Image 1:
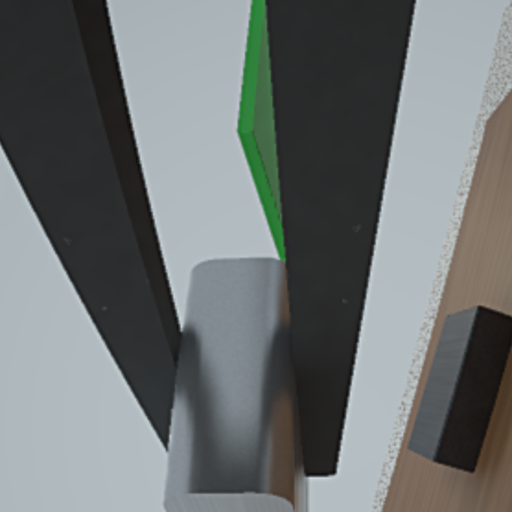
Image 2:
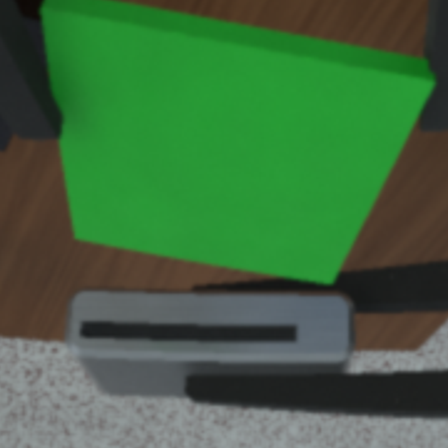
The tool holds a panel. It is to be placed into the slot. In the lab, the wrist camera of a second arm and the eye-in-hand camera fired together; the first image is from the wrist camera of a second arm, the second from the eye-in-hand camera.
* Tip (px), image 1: (268, 205)
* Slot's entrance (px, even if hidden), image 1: (250, 382)
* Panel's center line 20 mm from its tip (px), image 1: (271, 151)
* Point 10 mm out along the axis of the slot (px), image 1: (252, 347)
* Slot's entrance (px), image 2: (187, 332)
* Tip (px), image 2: (204, 255)
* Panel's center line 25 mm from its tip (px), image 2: (211, 209)
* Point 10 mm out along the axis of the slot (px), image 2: (184, 321)
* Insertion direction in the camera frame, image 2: [-0.09, 0.55, 0.83]
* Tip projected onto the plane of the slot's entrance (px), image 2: (218, 322)
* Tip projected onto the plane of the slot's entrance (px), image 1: (259, 362)
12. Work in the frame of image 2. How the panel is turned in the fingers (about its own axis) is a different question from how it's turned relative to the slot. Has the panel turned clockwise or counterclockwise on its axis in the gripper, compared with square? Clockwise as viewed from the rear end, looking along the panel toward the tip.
Clockwise
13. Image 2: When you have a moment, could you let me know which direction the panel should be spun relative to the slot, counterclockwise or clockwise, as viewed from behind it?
Counterclockwise
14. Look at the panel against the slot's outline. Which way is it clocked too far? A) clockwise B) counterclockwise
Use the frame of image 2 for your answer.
A
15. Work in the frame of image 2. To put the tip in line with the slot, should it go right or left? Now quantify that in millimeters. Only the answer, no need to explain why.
8 mm left
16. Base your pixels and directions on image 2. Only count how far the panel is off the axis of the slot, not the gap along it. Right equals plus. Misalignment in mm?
8 mm
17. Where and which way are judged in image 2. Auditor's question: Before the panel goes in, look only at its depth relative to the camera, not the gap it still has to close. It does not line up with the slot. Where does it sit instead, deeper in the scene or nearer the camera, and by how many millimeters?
Deeper in the scene, 1 mm
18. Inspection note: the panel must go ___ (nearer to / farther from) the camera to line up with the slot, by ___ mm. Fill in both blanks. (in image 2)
Nearer to, 1 mm
